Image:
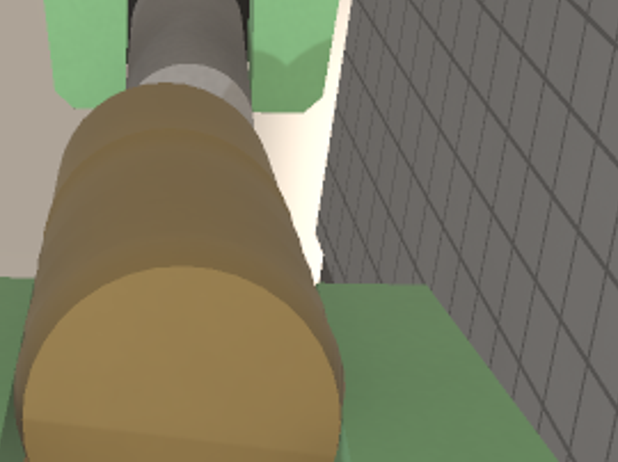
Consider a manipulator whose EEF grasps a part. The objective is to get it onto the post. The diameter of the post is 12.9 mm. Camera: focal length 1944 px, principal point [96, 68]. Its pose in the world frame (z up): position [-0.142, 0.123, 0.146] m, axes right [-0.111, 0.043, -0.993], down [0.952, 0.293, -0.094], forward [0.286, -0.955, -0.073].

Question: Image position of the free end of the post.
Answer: [188, 126]
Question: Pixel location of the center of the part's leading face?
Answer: [164, 187]
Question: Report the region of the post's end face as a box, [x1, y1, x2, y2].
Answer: [122, 63, 253, 188]
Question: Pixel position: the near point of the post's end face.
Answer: [188, 63]
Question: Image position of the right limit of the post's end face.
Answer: [253, 127]
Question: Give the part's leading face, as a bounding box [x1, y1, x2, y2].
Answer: [58, 82, 271, 291]
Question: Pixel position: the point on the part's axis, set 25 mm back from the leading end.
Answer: [169, 255]
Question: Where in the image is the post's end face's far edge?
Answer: [187, 188]
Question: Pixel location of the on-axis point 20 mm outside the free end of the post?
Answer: [188, 197]
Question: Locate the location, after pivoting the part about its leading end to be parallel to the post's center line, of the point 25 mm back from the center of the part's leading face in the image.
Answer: [162, 300]
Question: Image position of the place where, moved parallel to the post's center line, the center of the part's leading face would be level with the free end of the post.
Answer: [166, 116]
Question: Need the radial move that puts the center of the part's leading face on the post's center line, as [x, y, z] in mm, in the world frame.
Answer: [0.8, 0.2, -2.2]
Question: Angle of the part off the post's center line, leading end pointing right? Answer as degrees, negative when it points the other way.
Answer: -1
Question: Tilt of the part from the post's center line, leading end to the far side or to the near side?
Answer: Far side
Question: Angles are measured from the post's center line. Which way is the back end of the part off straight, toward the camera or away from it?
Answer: Toward the camera, by 8°.
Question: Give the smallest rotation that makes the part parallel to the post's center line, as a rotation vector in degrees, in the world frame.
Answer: [0, 1, -8]
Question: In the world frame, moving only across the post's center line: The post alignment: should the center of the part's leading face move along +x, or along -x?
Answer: +x
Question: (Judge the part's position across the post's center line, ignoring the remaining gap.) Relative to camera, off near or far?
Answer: Near
